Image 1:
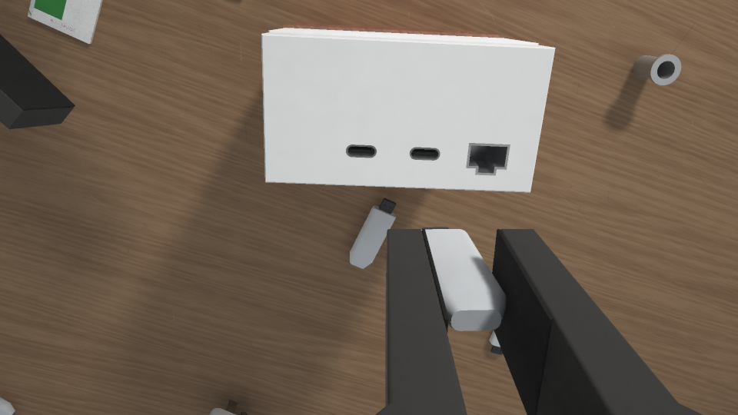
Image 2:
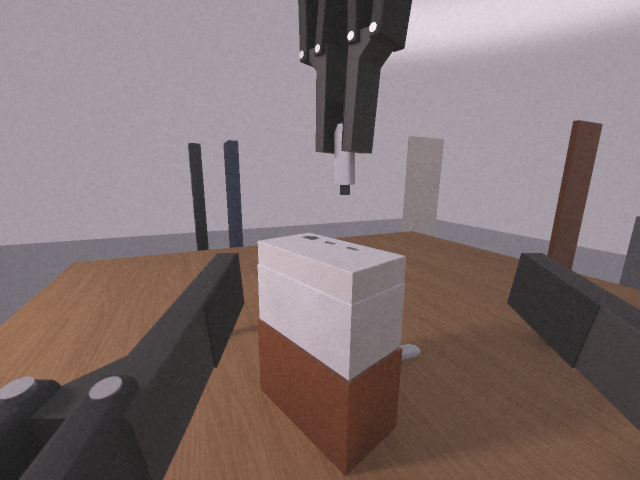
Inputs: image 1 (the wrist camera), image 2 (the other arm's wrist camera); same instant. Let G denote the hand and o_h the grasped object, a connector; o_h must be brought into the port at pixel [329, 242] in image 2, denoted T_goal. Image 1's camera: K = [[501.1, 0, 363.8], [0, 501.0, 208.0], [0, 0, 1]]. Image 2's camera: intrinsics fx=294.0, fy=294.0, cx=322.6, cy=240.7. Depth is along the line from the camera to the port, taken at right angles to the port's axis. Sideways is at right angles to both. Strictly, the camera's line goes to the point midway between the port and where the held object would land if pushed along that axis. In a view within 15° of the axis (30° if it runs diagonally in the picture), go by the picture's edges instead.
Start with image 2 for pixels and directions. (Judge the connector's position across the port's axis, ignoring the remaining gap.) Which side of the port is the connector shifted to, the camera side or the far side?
The far side, 9.5 mm.
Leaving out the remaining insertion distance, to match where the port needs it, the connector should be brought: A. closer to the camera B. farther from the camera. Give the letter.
A
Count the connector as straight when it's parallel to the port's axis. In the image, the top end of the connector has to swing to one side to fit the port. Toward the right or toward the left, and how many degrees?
Toward the right, 2°
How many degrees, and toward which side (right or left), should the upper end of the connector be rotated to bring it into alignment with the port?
2° to the right
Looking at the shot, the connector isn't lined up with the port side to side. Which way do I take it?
Left
